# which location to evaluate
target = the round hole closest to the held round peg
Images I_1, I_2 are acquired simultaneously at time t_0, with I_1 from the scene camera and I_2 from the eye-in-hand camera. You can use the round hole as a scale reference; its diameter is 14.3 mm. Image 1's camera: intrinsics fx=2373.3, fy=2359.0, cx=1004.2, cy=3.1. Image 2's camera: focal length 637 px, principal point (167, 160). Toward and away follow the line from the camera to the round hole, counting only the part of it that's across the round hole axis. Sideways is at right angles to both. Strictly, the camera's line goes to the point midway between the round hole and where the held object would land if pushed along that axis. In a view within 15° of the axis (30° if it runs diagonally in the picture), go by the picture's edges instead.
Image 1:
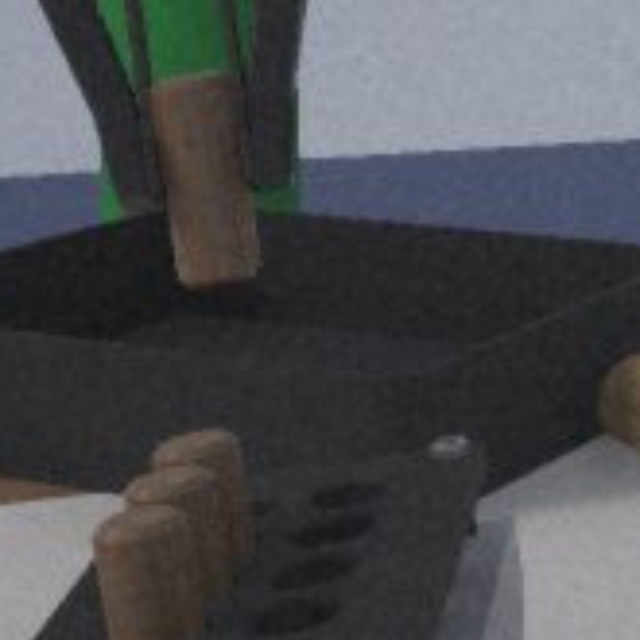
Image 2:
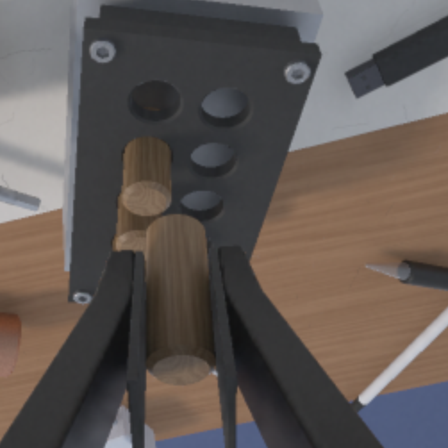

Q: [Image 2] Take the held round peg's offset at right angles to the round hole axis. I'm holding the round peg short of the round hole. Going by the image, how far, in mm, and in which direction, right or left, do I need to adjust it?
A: 5 mm, left

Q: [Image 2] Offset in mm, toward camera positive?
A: -5 mm

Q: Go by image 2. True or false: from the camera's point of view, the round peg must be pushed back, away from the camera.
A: False
